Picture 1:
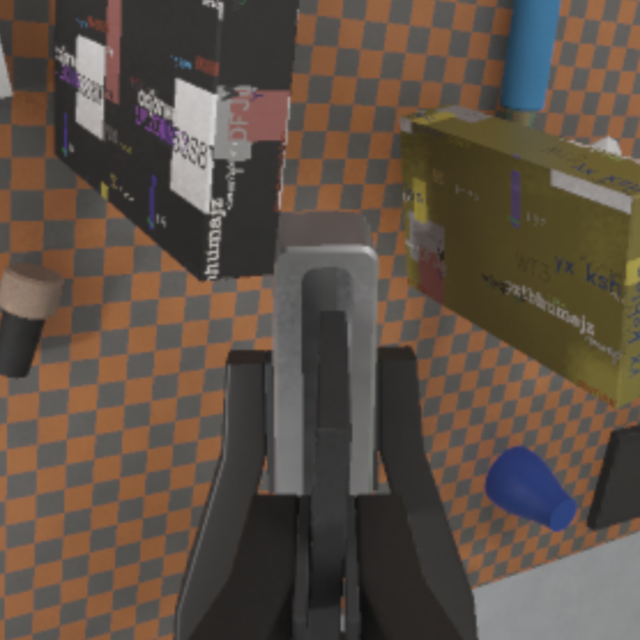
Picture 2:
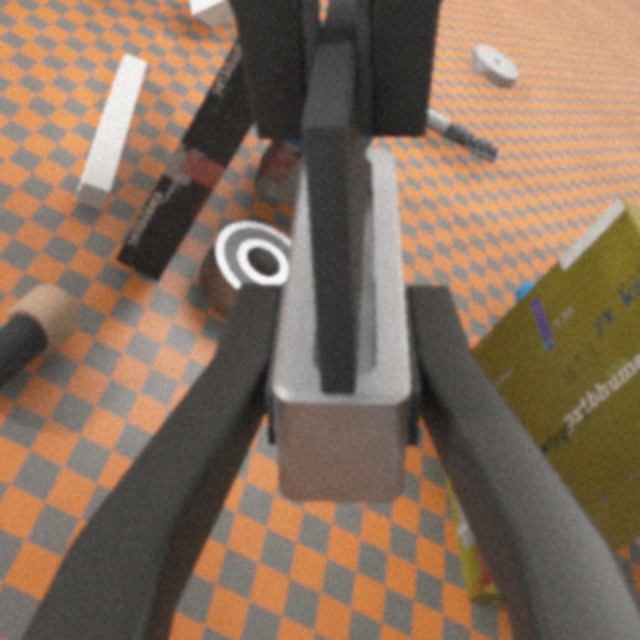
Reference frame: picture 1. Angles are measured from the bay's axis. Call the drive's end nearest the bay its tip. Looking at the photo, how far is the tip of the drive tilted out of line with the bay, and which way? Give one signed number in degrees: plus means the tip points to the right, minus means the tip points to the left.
2°

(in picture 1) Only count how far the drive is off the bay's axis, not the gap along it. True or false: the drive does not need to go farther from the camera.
True

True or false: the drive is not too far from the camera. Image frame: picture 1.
False

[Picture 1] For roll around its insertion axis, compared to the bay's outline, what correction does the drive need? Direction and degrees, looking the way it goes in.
Counterclockwise 2°

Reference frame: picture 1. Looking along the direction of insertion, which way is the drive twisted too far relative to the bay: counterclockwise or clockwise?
clockwise

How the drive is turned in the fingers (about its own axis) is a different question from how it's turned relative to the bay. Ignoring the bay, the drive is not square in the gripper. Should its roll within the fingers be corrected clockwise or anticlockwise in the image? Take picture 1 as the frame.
Anticlockwise

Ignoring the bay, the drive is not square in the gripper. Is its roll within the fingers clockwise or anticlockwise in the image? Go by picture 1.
Clockwise

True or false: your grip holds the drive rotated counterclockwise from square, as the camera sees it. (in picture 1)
False
